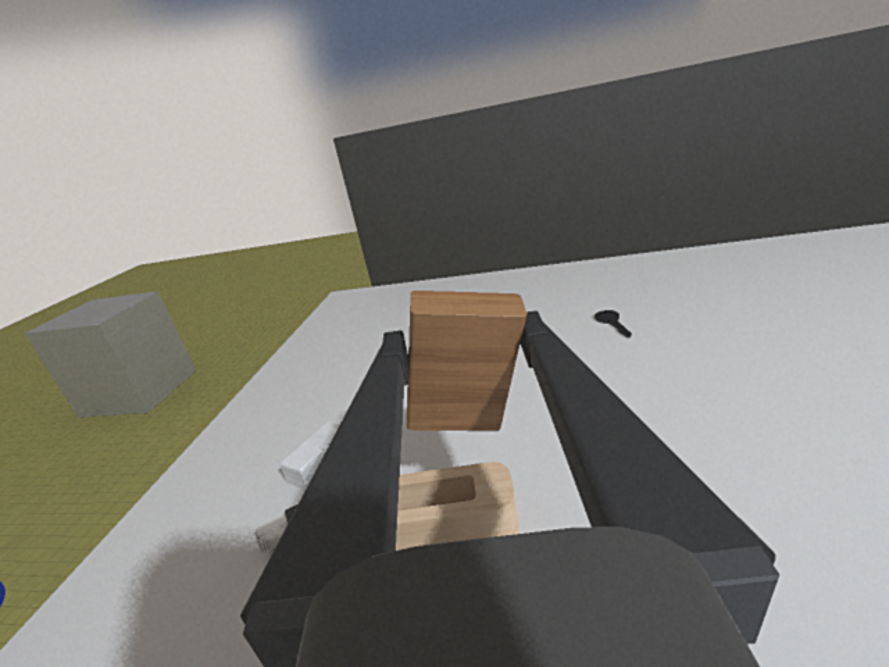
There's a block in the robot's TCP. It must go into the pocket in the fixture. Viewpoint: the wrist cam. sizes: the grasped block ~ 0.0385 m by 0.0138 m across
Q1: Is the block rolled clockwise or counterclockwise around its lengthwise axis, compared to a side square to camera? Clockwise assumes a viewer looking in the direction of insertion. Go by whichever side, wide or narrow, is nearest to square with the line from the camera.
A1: Counterclockwise
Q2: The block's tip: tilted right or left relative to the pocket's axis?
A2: Left
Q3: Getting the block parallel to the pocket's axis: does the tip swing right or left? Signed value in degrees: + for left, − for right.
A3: -12
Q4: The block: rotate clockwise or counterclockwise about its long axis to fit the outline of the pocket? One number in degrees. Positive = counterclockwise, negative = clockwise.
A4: -1
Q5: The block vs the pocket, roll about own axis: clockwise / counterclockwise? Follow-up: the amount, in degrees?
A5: Counterclockwise, 1 degree
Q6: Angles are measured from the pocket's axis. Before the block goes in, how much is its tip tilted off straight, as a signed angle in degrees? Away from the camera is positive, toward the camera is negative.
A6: +15°
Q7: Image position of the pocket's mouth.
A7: (430, 493)
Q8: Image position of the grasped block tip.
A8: (453, 418)
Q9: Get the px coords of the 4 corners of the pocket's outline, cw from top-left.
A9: (388, 486), (473, 474), (476, 499), (385, 512)
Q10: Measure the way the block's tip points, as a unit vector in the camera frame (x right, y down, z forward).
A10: [-0.06, 0.78, 0.62]
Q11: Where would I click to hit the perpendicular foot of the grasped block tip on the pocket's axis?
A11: (413, 427)
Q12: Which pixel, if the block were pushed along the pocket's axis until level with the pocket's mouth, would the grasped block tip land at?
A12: (466, 484)
